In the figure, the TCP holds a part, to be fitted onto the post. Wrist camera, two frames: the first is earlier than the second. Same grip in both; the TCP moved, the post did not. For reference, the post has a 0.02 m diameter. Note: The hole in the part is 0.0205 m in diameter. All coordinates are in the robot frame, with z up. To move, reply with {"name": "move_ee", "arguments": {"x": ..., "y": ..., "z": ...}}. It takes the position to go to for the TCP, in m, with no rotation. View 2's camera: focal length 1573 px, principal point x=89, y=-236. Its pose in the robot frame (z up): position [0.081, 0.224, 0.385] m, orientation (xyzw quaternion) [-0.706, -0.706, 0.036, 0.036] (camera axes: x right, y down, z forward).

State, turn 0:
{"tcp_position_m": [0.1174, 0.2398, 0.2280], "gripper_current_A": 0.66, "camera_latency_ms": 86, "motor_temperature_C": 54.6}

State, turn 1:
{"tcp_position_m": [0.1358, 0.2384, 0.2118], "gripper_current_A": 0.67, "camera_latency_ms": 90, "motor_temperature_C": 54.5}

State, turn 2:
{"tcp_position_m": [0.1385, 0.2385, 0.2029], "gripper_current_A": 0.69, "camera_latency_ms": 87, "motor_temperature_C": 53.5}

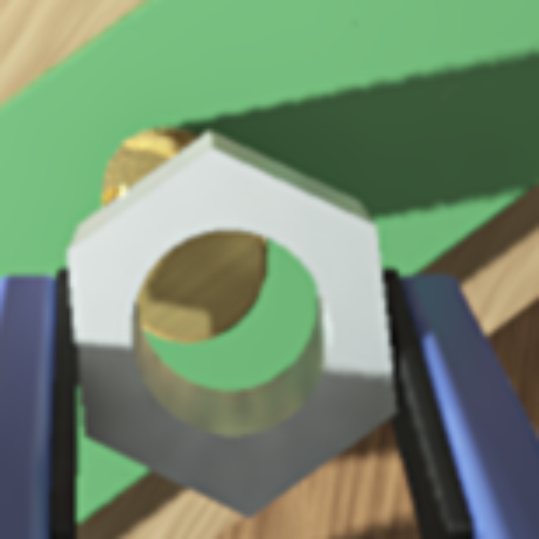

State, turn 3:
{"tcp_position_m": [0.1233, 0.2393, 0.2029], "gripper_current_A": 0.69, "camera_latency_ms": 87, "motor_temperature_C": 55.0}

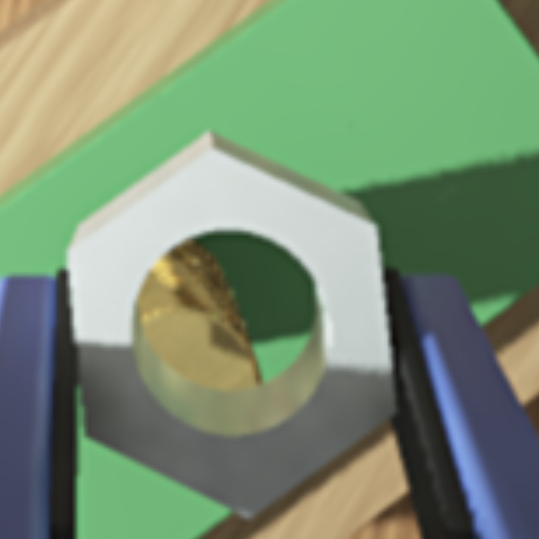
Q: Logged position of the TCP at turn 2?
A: [0.1385, 0.2385, 0.2029]

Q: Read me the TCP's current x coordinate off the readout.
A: 0.1233

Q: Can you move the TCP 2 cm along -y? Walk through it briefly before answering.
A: Now at [0.1233, 0.2393, 0.2029]
Move by [0.0000, -0.0200, 0.0000]
x: 0.1233 + 0.0000 = 0.1233
y: 0.2393 - 0.0200 = 0.2193
z: 0.2029 + 0.0000 = 0.2029
So: {"name": "move_ee", "arguments": {"x": 0.1233, "y": 0.2193, "z": 0.2029}}
